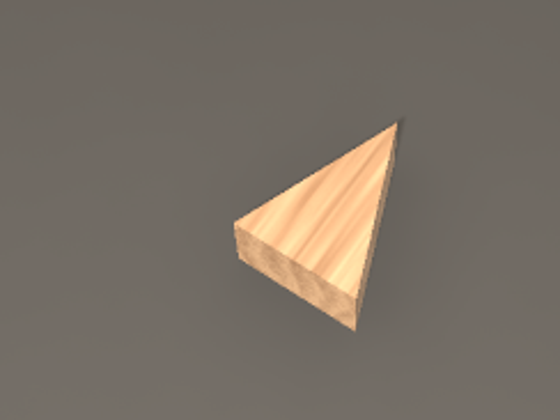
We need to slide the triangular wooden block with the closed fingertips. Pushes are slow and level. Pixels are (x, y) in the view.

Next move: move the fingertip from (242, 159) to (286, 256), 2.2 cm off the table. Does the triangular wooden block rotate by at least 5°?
Yes

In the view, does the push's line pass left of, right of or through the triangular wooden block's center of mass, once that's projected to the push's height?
Left of it

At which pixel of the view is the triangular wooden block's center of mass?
(330, 230)
